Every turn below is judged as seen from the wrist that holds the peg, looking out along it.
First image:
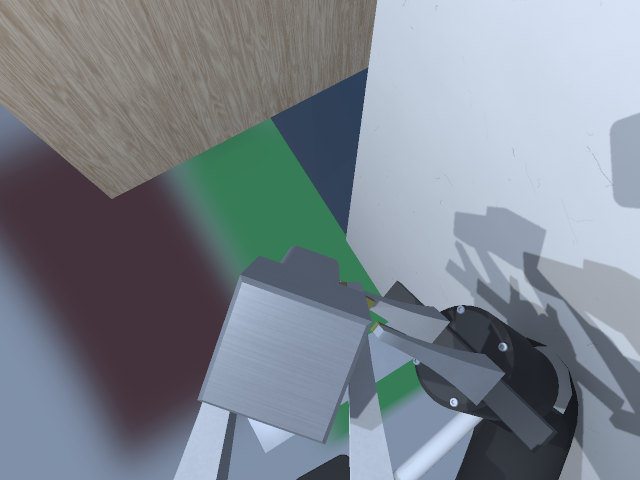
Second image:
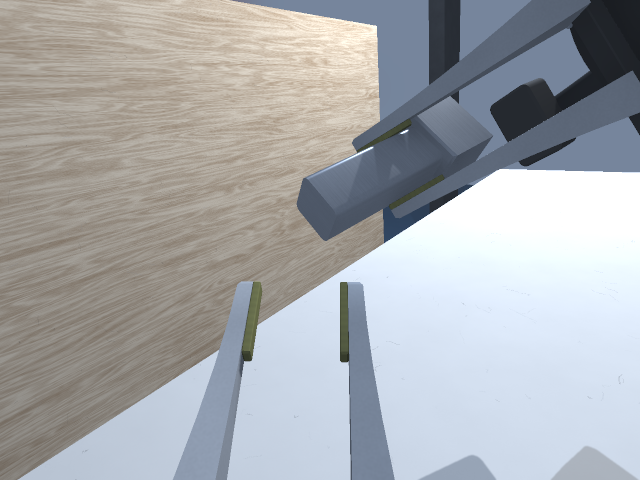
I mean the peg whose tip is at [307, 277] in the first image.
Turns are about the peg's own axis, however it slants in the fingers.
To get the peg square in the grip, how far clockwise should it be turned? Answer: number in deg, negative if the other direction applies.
-20
